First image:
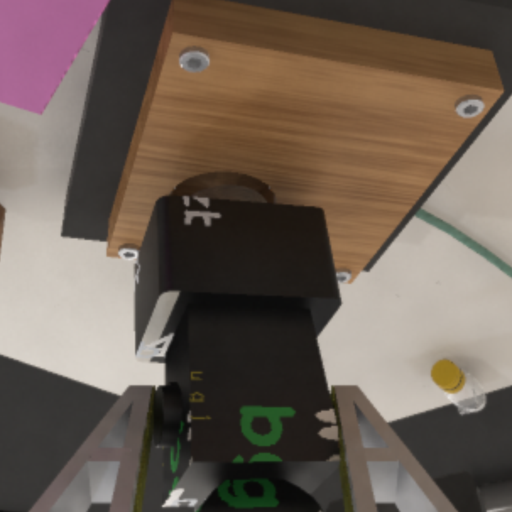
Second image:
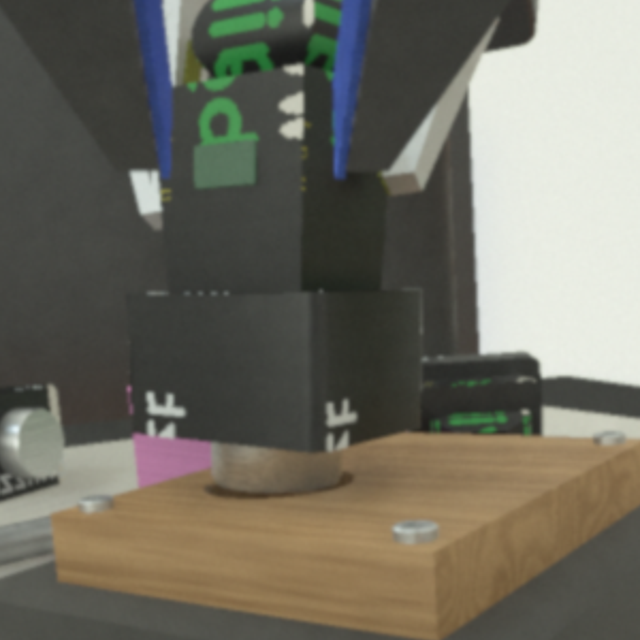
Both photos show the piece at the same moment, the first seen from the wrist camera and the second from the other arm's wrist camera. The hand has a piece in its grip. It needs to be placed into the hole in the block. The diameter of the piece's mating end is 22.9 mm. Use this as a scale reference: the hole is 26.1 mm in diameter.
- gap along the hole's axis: 0.9 mm
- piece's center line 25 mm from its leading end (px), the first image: (232, 301)
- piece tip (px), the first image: (223, 210)
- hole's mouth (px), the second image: (279, 482)
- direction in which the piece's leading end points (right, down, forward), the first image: [-0.10, -0.76, 0.64]
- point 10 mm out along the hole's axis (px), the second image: (274, 427)
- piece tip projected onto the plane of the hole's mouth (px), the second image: (277, 484)
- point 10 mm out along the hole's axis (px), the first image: (222, 238)
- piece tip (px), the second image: (276, 479)
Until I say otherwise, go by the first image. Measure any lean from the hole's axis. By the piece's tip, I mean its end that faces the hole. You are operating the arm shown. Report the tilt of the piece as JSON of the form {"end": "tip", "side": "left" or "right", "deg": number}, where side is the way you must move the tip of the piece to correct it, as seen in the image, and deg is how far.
{"end": "tip", "side": "right", "deg": 4}
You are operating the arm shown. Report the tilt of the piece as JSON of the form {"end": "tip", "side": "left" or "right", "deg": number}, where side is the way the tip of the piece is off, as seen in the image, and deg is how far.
{"end": "tip", "side": "left", "deg": 4}
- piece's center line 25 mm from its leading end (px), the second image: (275, 336)
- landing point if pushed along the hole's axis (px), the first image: (223, 207)
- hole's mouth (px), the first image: (221, 203)
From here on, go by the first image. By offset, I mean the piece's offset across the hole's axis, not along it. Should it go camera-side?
Yes.
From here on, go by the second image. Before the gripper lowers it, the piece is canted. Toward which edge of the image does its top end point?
Right
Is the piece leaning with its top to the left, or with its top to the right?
Top to the right
